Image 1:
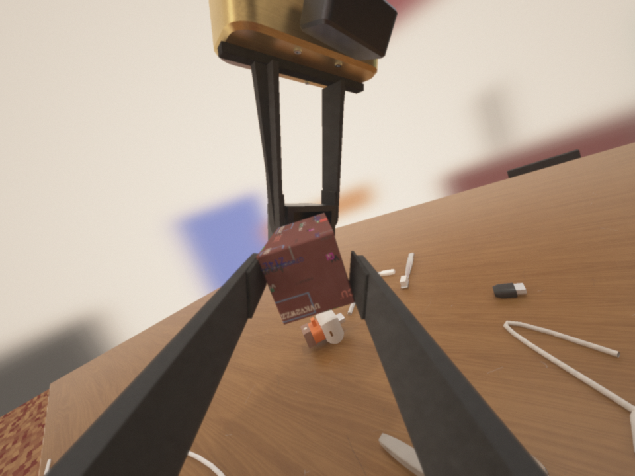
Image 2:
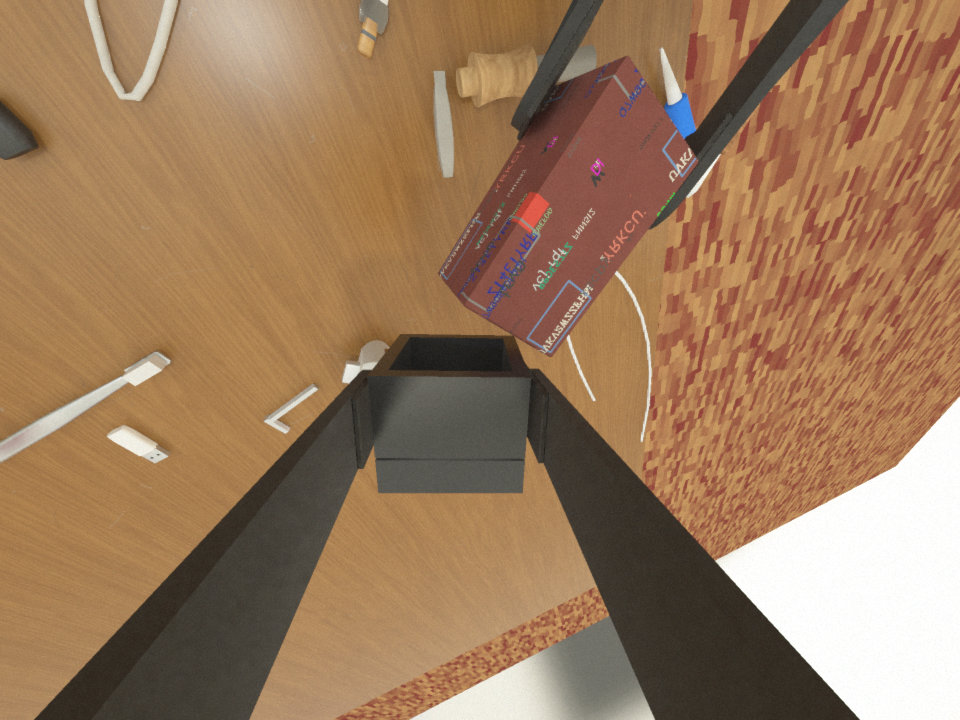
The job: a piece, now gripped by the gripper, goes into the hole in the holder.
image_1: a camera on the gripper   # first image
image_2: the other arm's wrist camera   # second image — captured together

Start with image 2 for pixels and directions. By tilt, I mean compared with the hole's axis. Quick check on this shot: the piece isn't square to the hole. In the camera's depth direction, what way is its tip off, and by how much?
Toward the camera, 2°

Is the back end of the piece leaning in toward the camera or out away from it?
away

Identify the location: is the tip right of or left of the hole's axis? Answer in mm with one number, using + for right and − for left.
13.2

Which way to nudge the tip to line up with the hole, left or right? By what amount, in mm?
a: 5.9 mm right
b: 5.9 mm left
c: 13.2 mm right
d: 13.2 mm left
d

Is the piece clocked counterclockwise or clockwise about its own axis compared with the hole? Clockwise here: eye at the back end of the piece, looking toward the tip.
counterclockwise

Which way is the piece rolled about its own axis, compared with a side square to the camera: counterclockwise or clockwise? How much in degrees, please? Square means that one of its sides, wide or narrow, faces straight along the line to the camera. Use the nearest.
counterclockwise, 28°

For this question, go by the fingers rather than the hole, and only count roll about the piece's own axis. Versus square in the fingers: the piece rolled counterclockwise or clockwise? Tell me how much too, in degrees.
counterclockwise, 20°

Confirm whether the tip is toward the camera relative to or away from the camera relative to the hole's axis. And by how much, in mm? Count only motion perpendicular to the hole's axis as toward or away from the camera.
away, 4.0 mm

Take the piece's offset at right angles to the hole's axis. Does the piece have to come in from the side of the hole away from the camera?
Yes

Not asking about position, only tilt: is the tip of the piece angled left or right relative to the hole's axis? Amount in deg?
left, 33°

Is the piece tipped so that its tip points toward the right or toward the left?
Its tip points toward the left.
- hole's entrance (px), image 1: (313, 233)
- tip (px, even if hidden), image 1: (308, 242)
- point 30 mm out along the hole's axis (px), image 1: (335, 240)
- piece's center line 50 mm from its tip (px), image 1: (308, 264)
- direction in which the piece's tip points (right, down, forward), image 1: [-0.04, -0.23, 0.97]
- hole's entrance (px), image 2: (454, 351)
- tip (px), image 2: (491, 314)
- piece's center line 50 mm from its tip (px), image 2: (576, 188)
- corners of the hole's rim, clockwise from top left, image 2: (410, 337), (503, 338), (512, 371), (388, 370)
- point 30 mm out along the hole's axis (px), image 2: (453, 266)
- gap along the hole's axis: 13.2 mm
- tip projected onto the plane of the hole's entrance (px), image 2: (490, 349)
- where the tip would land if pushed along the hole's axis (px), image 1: (300, 239)

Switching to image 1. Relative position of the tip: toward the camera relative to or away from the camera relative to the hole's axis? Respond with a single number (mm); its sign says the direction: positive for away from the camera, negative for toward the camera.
-11.1

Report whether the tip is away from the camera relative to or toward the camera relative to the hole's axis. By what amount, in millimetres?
toward, 11.1 mm
